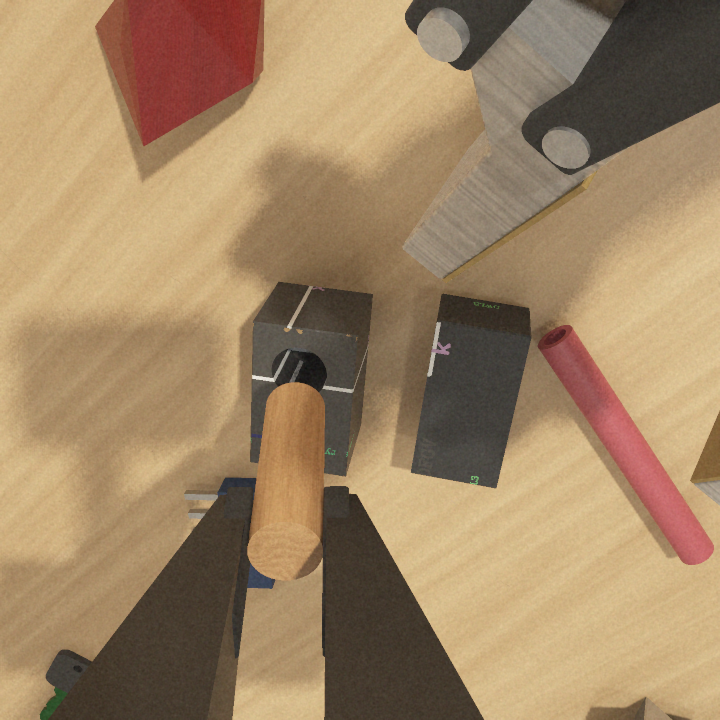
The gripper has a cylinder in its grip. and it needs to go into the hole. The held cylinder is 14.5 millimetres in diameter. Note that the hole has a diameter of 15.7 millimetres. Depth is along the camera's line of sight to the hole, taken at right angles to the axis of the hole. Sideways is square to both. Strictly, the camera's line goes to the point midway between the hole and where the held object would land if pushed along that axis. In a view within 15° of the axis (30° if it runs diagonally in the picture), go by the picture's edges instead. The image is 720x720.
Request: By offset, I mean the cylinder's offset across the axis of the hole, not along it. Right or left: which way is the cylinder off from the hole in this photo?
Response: It's off to the right.
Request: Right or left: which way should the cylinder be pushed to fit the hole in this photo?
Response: It should be pushed to the left.
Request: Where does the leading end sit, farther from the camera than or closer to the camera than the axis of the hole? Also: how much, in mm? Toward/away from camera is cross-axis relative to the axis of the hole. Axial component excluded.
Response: 6.7 mm closer
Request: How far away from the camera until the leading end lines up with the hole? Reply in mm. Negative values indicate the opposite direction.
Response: +6.7
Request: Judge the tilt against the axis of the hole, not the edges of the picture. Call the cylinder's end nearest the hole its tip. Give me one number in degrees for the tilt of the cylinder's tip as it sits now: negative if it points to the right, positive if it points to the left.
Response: +10.1°
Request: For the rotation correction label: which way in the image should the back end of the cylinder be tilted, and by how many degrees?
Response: Left, 10.1°
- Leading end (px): (295,407)
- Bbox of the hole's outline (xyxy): [271, 347, 326, 397]
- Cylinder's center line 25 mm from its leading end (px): (291,467)
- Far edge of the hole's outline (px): (289,394)
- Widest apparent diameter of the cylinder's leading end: 59 px
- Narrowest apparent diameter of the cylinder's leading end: 50 px
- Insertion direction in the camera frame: [0.15, -0.45, 0.88]
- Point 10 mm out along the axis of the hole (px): (291,390)
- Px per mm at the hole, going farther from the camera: 3.1
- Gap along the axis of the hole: 27.6 mm
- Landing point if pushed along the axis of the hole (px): (317,358)
